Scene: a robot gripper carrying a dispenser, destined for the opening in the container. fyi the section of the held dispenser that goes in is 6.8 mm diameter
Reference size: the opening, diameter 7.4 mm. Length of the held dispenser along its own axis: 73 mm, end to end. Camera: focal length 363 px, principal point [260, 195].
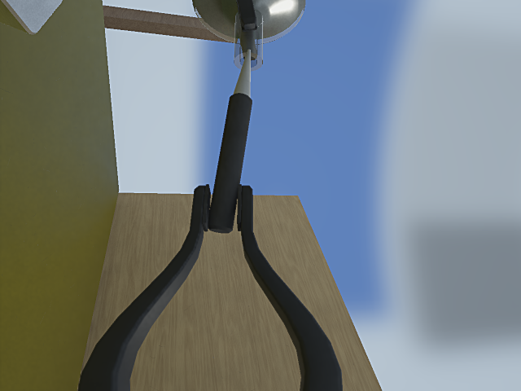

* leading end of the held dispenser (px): [249, 50]
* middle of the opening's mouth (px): [248, 62]
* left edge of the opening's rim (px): [239, 61]
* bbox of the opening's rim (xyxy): [239, 56, 257, 67]
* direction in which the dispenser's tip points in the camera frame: [0.13, -0.95, 0.28]
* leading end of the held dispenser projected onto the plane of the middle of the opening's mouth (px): [249, 49]
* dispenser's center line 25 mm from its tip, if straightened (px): [248, 105]

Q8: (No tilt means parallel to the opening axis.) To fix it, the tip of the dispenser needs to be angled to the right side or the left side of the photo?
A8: It needs to be angled to the left side.

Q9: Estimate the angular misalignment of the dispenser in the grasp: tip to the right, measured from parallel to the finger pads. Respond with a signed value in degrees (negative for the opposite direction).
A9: 8

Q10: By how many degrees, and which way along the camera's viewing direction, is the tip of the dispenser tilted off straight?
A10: 2° toward the camera

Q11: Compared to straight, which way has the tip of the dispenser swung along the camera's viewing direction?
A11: Toward the camera

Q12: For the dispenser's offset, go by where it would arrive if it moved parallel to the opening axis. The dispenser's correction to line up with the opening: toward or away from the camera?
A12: Away

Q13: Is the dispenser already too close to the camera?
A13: Yes
